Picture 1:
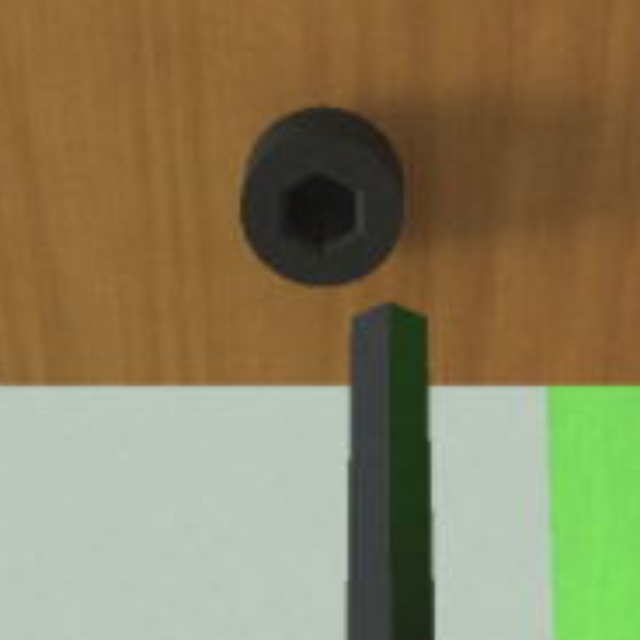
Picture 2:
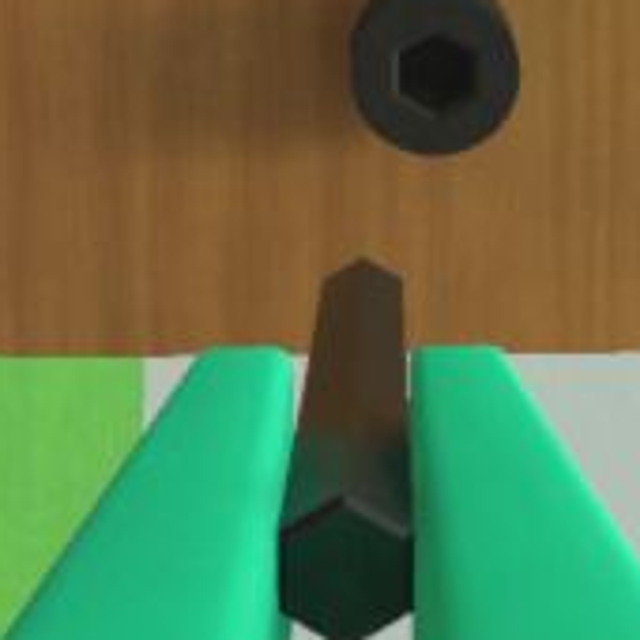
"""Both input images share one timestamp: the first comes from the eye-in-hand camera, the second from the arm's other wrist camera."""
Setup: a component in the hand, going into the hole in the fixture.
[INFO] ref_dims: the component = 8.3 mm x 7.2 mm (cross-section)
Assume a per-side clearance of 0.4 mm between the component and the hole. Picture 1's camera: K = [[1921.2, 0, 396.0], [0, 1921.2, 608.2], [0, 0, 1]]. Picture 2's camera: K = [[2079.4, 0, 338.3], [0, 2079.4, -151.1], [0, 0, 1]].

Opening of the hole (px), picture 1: (321, 213)
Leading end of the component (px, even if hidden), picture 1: (389, 330)
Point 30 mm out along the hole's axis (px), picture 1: (312, 337)
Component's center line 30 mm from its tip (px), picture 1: (390, 568)
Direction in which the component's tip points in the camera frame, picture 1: [-0.01, -0.76, 0.65]
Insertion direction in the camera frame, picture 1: [0.00, -0.59, 0.81]
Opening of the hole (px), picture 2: (434, 74)
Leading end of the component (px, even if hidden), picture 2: (363, 301)
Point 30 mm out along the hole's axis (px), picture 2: (444, 169)
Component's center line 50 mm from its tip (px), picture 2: (354, 436)
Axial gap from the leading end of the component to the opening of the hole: 43.1 mm
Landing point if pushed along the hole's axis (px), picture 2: (364, 142)
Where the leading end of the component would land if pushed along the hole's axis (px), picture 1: (390, 150)
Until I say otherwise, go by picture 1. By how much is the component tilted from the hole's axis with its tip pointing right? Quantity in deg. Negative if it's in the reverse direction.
-1
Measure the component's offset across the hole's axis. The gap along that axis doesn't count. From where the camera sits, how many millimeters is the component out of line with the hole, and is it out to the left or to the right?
7.5 mm, to the right
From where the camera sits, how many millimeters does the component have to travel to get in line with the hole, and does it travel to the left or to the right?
7.5 mm, to the left
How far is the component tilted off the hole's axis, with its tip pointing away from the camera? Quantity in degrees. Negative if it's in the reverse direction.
-14
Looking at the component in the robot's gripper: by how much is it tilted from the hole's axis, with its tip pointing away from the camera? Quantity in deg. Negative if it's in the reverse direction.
-14
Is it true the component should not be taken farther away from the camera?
No
